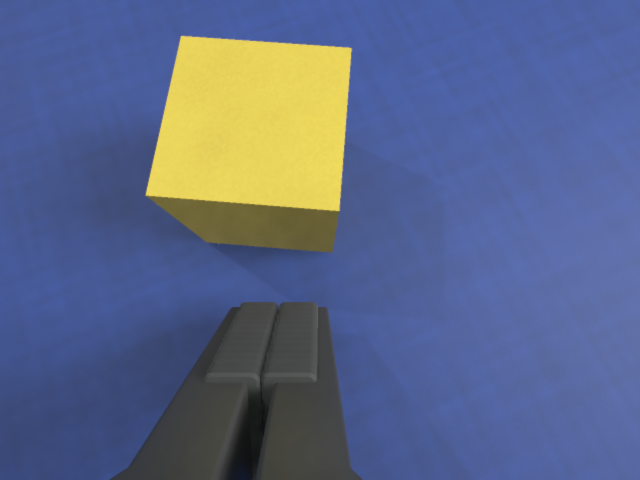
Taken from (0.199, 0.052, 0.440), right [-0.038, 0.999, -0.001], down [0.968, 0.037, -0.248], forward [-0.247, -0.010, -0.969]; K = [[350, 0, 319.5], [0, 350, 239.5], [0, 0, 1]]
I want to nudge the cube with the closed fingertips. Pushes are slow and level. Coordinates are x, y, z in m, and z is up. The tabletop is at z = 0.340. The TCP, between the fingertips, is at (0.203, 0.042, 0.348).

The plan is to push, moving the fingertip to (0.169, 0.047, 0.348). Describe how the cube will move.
It slides, and turns counterclockwise by about 15° (seen from above).

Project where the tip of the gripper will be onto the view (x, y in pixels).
(307, 217)

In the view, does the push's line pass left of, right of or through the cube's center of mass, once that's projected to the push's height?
Right of it
